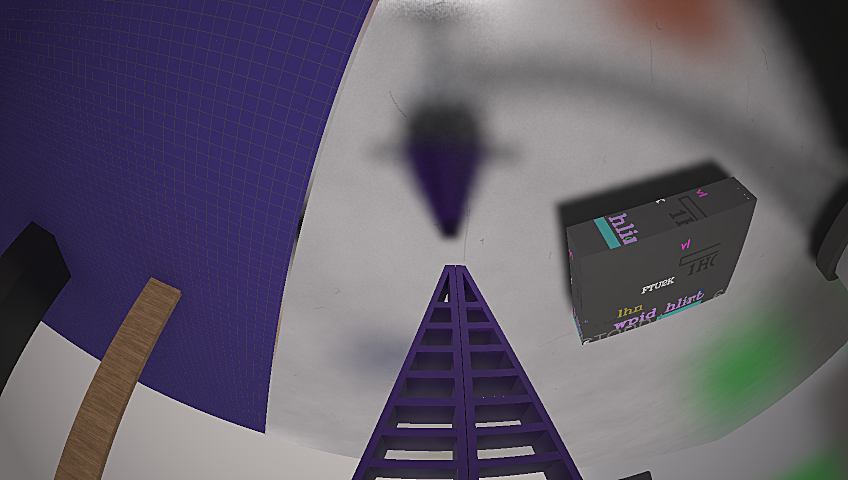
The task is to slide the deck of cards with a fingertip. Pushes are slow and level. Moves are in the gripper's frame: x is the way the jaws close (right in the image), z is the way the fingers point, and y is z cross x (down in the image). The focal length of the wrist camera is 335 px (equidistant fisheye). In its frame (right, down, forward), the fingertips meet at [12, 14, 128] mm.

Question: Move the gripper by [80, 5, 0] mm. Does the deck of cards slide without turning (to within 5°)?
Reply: Yes

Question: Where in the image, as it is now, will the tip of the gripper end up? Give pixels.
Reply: [629, 281]
